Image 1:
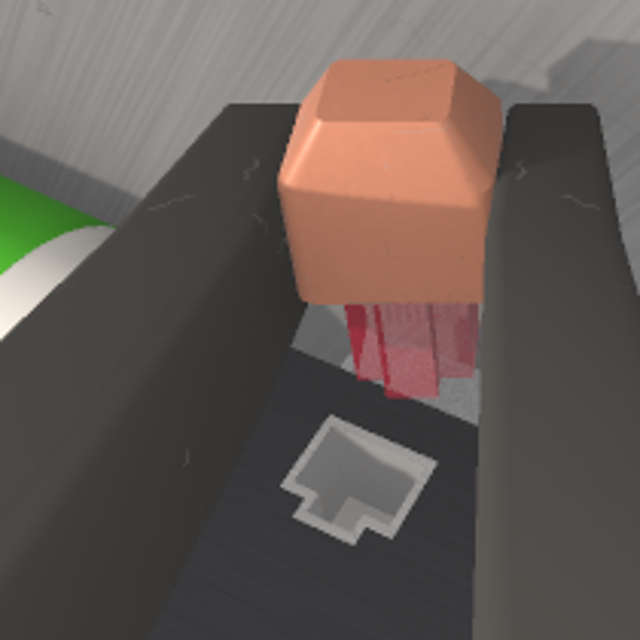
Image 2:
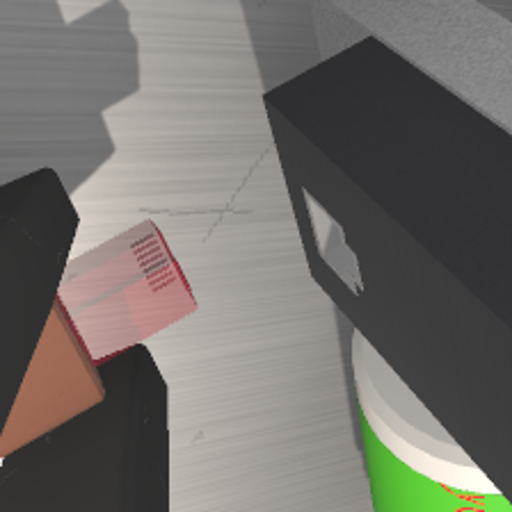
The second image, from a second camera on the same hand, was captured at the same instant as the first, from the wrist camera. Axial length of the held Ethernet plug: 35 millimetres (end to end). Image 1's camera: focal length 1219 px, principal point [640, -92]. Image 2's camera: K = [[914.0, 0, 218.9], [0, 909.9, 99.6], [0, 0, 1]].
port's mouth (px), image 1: [359, 474]
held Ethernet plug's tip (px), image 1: [419, 352]
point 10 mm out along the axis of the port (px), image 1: [348, 422]
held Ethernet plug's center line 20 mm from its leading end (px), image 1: [402, 213]
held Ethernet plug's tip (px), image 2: [174, 262]
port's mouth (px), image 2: [330, 241]
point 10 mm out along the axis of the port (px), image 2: [267, 279]
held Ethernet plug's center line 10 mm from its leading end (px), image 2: [104, 300]
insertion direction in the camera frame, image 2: [0.85, -0.46, 0.24]
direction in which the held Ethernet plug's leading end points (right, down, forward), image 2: [0.87, -0.45, 0.20]
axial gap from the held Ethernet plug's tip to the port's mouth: 19.8 mm
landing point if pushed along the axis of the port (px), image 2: [302, 187]
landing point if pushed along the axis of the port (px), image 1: [436, 459]
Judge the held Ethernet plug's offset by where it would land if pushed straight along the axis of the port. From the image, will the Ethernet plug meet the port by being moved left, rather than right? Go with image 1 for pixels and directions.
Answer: Yes
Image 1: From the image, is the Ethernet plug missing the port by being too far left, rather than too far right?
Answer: No
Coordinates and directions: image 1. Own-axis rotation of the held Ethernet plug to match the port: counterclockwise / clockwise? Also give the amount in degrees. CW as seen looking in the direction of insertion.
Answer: 24° clockwise
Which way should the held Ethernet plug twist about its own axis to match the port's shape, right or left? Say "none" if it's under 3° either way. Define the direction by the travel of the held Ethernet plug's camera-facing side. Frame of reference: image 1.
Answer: left
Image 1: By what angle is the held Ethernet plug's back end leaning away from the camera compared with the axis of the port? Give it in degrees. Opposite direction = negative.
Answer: 2
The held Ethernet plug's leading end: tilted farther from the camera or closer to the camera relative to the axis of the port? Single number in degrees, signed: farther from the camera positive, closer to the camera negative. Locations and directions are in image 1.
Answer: -2
